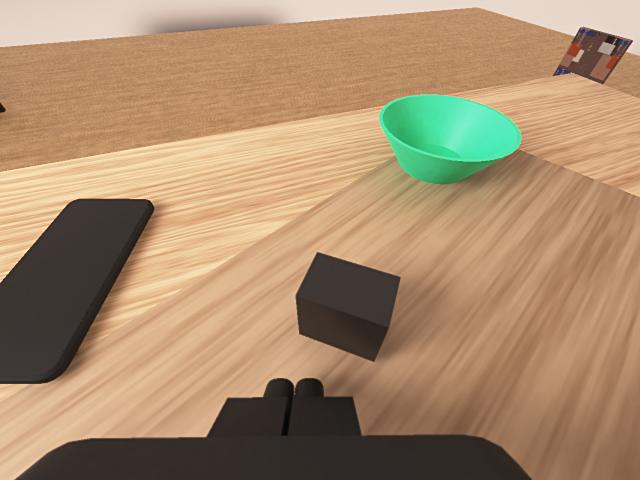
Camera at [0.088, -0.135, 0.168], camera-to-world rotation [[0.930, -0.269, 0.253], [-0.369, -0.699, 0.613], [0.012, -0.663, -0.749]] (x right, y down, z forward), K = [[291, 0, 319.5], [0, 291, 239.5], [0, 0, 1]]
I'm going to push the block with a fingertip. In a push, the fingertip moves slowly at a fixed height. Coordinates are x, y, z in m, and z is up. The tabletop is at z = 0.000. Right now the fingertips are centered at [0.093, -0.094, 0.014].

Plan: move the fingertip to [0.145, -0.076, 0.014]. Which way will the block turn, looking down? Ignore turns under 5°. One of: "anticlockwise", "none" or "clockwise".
anticlockwise

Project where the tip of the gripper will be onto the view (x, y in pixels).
[371, 321]
